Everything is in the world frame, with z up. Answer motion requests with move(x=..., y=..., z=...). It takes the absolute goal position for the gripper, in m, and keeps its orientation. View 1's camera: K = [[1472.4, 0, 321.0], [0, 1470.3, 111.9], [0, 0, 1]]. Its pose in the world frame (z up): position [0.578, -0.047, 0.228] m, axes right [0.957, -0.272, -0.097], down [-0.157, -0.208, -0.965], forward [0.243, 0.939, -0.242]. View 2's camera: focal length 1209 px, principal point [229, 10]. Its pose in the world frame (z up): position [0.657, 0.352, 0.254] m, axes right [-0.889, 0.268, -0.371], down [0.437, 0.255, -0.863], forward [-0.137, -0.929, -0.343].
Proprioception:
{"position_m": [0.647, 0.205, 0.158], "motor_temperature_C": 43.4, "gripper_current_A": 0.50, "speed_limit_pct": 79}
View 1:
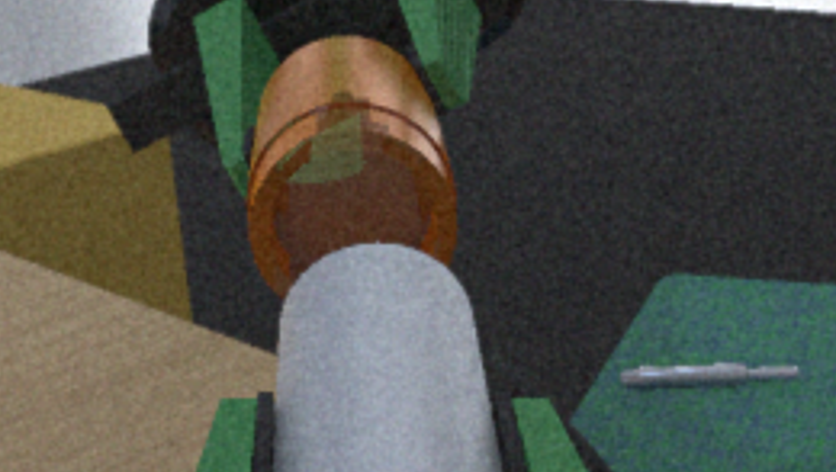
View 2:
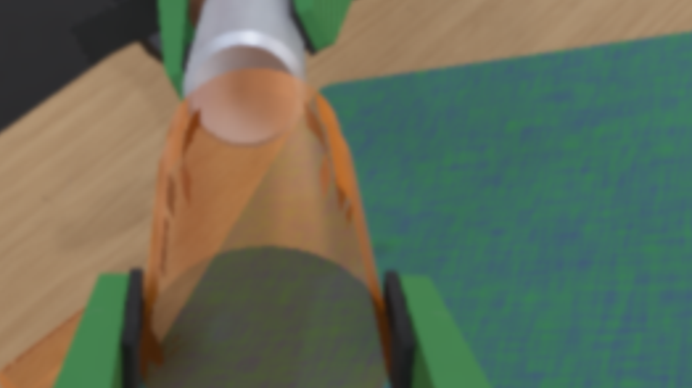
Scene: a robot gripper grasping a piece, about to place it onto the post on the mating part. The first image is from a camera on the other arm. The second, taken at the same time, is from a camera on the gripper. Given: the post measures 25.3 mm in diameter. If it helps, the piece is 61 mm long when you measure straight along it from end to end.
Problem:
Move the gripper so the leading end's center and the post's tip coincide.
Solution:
move(x=0.641, y=0.175, z=0.155)
